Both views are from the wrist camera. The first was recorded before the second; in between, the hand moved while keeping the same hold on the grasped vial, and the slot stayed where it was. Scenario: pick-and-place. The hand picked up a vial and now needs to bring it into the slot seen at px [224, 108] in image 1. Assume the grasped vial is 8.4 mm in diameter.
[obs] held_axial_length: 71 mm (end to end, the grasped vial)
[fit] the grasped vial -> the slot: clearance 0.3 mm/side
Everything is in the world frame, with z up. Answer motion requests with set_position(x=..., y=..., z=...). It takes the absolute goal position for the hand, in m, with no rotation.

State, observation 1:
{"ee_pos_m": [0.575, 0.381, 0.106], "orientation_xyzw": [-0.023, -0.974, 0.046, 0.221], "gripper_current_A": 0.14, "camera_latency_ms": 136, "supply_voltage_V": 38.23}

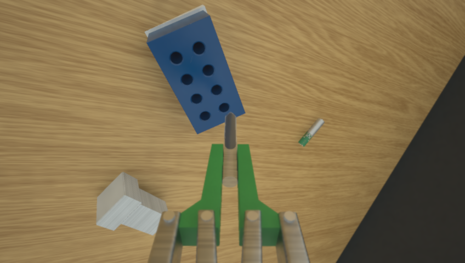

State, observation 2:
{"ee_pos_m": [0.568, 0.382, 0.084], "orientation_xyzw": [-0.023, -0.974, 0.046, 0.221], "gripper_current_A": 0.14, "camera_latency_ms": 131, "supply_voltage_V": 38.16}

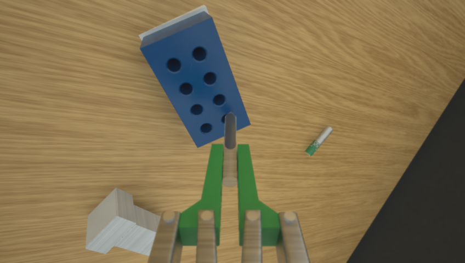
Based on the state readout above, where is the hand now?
[0.568, 0.382, 0.084]
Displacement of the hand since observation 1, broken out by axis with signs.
[-0.007, 0.001, -0.022]
